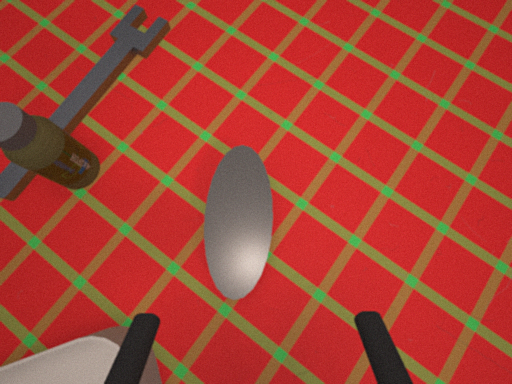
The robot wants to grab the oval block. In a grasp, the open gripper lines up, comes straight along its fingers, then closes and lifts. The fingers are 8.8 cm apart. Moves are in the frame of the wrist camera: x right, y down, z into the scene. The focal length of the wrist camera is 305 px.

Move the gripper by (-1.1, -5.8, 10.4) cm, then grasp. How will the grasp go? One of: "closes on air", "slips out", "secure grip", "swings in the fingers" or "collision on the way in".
secure grip

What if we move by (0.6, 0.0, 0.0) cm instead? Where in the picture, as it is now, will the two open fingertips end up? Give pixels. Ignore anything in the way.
(175, 318) and (367, 317)

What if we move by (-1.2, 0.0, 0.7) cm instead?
(140, 312) and (324, 311)
